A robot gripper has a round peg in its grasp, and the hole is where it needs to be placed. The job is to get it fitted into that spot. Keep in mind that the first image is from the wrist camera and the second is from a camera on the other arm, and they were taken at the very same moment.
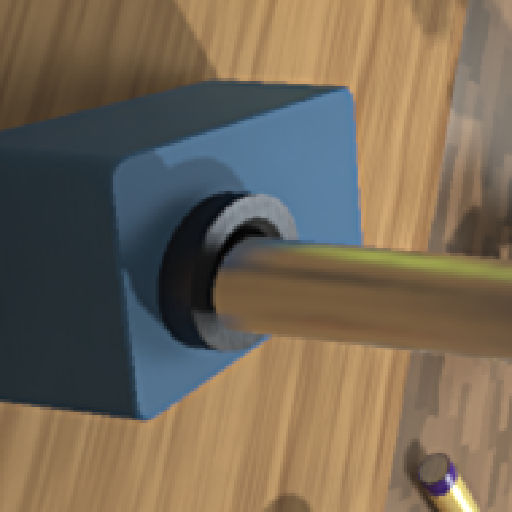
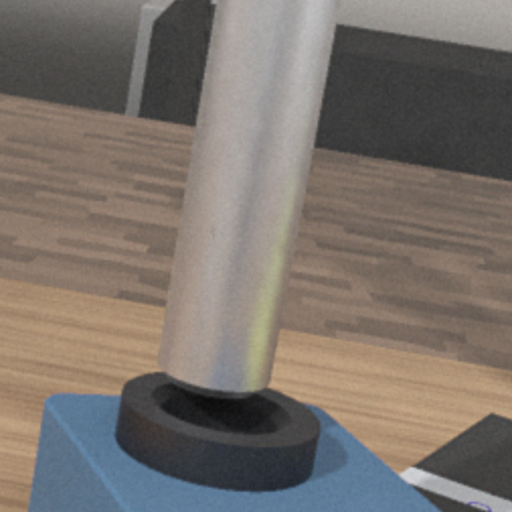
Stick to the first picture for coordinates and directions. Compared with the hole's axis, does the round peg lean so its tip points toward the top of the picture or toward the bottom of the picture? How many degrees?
0°
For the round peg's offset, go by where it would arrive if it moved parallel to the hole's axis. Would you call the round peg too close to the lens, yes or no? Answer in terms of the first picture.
Yes
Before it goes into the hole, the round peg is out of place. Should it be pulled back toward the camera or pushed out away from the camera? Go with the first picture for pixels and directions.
Pushed out
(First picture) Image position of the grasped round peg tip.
(240, 282)
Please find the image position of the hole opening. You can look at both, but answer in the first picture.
(249, 271)
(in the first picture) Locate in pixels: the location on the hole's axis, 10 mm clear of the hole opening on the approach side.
(289, 275)
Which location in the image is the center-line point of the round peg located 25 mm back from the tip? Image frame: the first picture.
(343, 293)
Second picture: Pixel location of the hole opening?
(220, 406)
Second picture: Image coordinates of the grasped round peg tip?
(211, 381)
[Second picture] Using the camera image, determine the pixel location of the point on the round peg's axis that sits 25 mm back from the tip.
(235, 246)
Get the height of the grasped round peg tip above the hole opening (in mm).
2.4
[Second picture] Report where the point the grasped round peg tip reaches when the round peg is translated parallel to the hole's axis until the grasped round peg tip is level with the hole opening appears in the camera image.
(209, 394)
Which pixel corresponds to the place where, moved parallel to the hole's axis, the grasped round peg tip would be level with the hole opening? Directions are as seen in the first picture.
(230, 281)
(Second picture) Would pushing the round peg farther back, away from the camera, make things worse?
Yes
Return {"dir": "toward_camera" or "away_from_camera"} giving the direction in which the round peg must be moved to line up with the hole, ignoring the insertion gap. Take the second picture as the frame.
{"dir": "toward_camera"}
